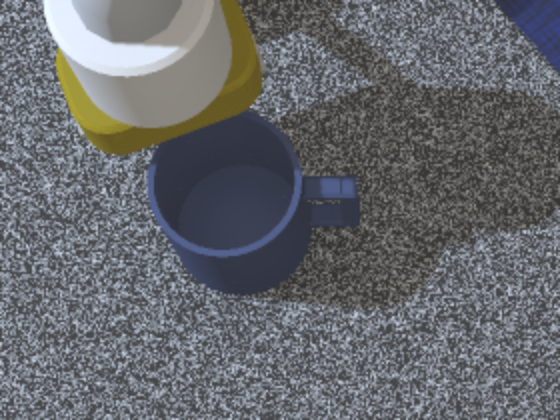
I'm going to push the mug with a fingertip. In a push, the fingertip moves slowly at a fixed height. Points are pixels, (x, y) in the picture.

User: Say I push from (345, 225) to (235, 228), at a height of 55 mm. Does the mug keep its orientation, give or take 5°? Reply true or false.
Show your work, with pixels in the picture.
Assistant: In the picture, it goes mostly left.
The center of mass is at (246, 208). Projected to the push's height, it's at (243, 201).
The push's line passes below the center of mass.
Pushing left, below the center of mass, turns it clockwise.
Answer: false
